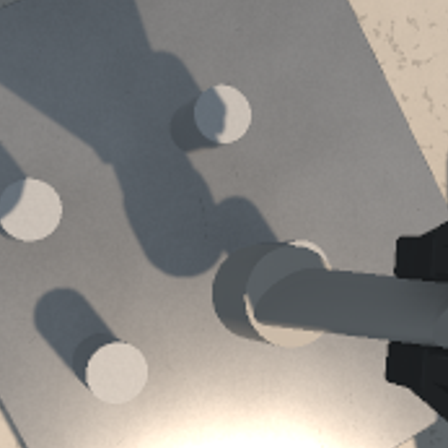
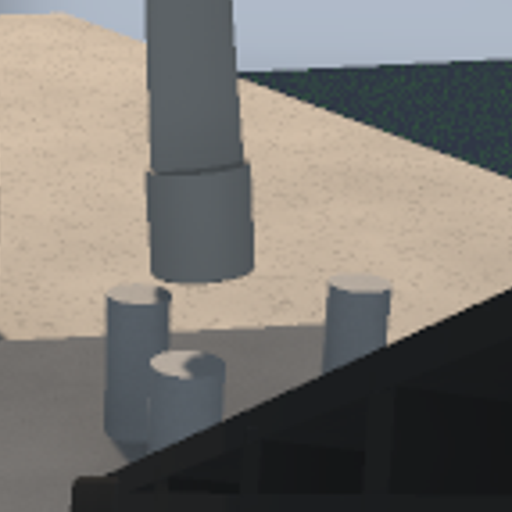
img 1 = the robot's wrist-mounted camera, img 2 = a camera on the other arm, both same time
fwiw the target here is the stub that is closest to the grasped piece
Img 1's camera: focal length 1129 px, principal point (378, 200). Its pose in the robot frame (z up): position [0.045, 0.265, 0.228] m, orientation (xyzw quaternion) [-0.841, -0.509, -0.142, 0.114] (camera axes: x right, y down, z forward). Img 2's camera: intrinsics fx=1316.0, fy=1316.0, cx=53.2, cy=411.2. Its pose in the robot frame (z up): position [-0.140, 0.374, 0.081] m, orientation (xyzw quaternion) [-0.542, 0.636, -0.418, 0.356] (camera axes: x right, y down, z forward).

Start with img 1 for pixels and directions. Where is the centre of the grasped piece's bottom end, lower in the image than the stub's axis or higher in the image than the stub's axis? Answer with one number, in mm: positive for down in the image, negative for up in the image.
5.1
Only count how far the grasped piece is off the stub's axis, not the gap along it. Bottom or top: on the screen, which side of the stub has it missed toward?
bottom
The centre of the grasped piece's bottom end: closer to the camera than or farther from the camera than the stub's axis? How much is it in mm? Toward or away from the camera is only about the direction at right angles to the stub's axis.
10.1 mm closer
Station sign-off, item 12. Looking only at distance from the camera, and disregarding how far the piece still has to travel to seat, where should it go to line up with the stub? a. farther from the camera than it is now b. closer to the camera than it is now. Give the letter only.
a
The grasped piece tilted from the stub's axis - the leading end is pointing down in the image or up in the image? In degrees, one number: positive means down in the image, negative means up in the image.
0
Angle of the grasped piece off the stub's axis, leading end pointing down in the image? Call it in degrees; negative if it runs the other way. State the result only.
0
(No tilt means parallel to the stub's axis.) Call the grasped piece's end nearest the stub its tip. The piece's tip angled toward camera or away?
toward
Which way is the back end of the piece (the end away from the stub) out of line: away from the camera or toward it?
Away from the camera
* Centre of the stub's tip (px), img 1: (301, 269)
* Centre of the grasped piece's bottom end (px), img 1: (256, 292)
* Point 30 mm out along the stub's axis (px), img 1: (350, 270)
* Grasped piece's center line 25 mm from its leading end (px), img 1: (306, 297)
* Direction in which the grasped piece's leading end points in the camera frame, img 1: [-0.45, 0.03, 0.89]
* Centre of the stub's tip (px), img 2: (138, 293)
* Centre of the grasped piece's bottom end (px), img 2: (203, 270)
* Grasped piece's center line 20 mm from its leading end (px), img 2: (196, 158)
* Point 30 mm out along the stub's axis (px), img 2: (143, 124)
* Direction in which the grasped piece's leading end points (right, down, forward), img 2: [0.09, 0.93, 0.35]
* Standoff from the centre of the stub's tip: 4.1 mm
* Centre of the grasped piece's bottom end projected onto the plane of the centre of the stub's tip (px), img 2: (201, 292)
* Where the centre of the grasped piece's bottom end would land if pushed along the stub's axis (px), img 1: (251, 291)
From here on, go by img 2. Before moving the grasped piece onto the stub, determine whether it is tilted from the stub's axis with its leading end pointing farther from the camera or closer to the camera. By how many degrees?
2 deg closer
